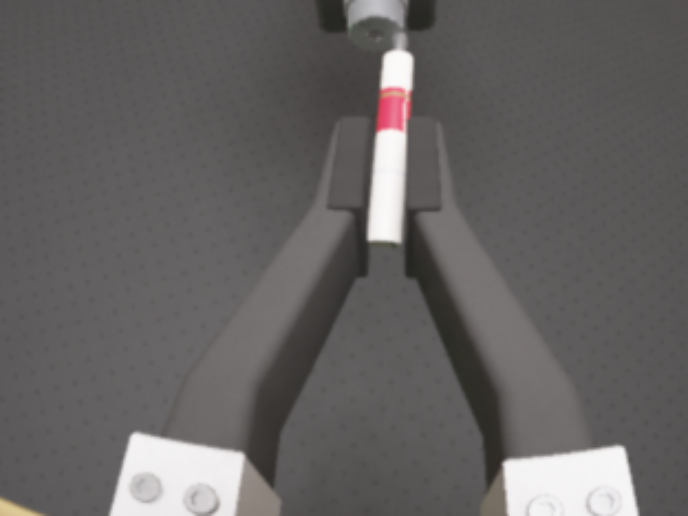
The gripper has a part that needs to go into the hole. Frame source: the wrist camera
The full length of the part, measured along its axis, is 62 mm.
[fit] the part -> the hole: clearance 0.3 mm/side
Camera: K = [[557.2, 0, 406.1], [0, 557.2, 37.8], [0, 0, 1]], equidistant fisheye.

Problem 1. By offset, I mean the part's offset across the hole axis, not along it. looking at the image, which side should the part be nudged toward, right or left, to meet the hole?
left
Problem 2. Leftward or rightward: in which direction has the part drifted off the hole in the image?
Rightward
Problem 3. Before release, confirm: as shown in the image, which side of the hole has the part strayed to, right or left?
Right
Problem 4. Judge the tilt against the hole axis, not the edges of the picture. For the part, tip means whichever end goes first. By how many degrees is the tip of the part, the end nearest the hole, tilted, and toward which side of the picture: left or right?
5.1° to the right
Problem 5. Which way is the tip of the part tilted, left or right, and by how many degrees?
Right, 5.1 degrees
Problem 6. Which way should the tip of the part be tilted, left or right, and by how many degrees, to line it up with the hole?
Left, 5.1 degrees
